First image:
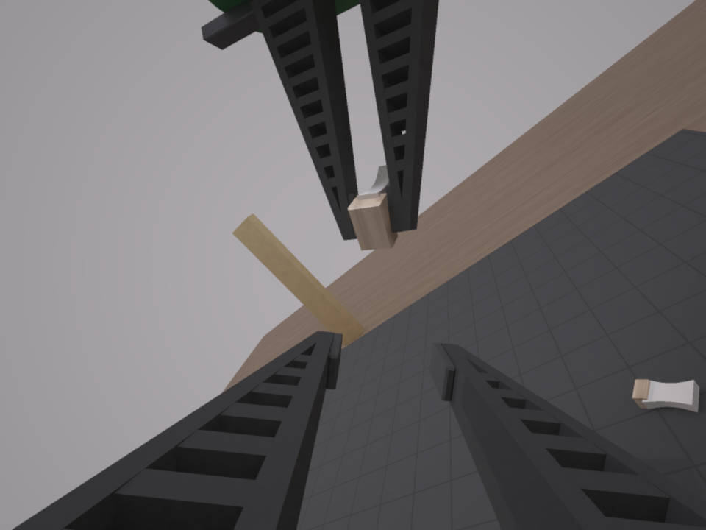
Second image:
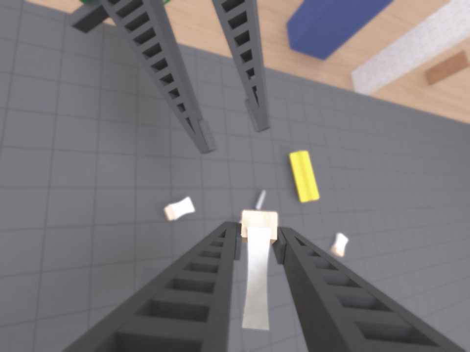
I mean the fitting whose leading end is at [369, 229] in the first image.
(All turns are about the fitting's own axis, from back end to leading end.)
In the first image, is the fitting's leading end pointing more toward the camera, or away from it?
Toward
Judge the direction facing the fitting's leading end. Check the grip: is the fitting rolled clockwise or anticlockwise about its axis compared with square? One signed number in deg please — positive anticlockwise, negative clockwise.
-4
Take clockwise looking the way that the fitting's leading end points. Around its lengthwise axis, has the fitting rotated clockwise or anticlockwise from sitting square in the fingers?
Anticlockwise
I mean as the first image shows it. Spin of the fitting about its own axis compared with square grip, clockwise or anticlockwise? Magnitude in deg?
4° clockwise
